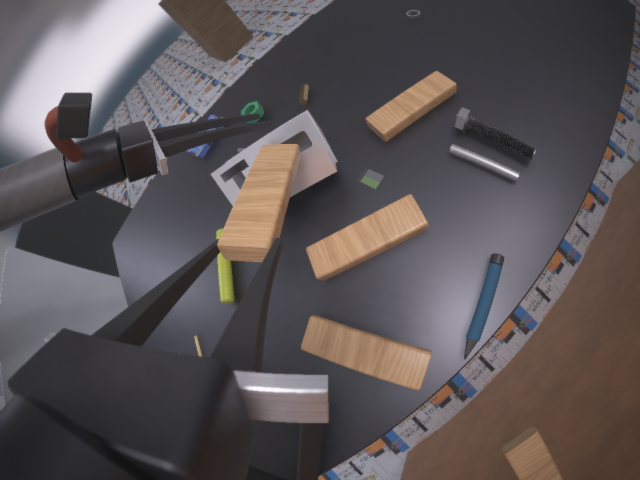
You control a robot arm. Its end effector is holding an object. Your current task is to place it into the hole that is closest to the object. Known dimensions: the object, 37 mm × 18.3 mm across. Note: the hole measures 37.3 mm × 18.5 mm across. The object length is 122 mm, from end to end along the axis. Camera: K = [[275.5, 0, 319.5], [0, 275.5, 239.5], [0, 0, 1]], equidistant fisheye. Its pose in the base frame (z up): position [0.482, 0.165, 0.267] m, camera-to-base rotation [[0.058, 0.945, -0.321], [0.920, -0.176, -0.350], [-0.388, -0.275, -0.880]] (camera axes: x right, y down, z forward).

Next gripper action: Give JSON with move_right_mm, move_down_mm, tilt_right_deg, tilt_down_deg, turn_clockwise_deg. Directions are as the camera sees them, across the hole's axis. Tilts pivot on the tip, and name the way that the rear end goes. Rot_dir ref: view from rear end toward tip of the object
{"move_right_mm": 9.8, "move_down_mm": -2.4, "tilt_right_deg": 5, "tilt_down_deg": -23, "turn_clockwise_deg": -28}
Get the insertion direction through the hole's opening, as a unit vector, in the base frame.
[-0.72, -0.21, -0.66]
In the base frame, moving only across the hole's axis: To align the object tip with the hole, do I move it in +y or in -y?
+y
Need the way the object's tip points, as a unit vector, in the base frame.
[-0.92, 0.00, -0.38]
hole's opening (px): [292, 146]
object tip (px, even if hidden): [281, 151]
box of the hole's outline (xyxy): [272, 129, 313, 163]
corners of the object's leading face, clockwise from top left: [262, 145], [298, 144], [299, 158], [265, 158]
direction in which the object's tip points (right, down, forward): [0.10, -0.77, 0.63]
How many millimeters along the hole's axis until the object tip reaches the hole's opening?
Hard to tell from nearly end-on: probably 0 to 21 mm. A look from the side would settle it.
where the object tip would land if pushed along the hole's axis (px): [283, 149]
